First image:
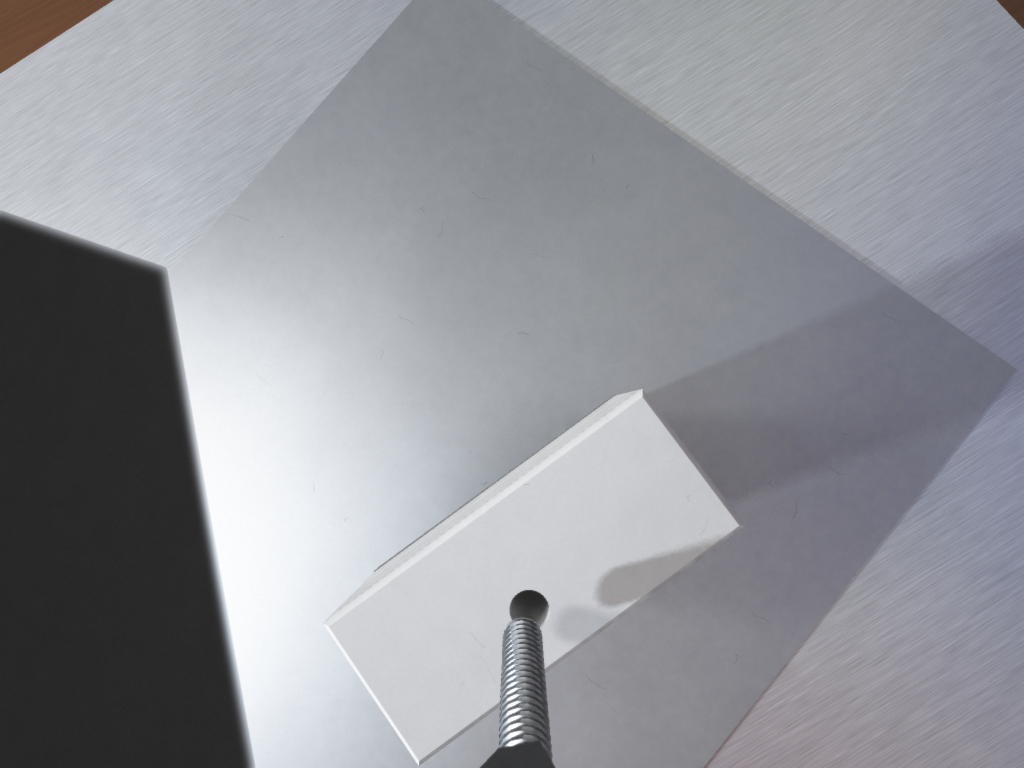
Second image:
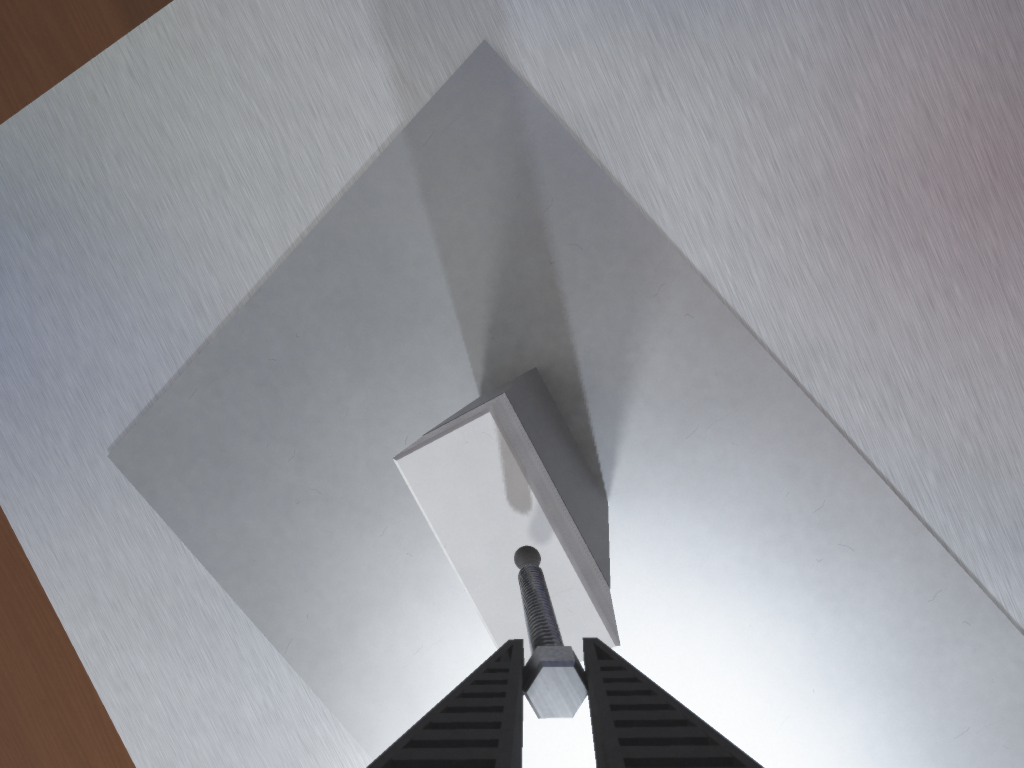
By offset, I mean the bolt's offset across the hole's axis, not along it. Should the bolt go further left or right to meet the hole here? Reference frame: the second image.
left
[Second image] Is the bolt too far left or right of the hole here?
right
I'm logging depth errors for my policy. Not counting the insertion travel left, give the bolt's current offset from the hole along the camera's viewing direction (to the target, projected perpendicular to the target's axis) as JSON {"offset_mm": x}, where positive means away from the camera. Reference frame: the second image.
{"offset_mm": 1.4}
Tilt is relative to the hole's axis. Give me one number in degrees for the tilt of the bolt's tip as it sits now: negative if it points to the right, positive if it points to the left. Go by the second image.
+9°
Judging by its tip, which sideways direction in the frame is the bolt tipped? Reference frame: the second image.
Left
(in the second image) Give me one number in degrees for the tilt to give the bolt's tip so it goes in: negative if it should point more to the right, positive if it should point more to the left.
-9°
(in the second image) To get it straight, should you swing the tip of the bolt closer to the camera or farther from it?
closer
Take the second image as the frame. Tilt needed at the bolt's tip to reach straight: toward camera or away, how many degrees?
Toward, 2°
